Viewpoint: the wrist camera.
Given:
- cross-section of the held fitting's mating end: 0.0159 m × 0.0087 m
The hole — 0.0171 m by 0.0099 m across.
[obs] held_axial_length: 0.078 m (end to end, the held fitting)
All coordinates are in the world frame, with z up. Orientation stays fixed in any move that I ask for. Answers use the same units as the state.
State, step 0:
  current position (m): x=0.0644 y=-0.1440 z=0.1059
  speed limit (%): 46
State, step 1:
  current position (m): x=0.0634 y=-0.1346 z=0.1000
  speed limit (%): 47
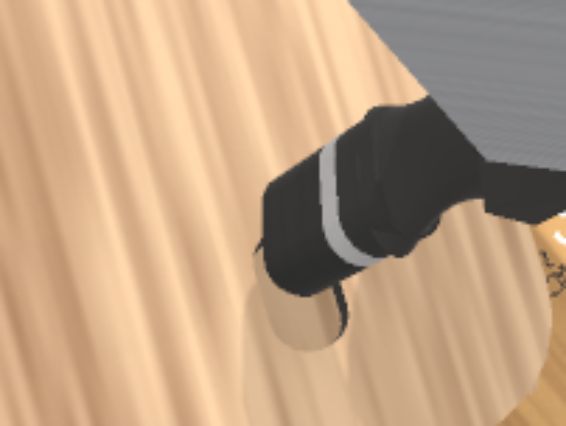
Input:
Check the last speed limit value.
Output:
47%
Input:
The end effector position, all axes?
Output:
x=0.0634 y=-0.1346 z=0.1000
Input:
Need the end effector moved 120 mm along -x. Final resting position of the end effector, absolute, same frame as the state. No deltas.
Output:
x=-0.0566 y=-0.1346 z=0.1000
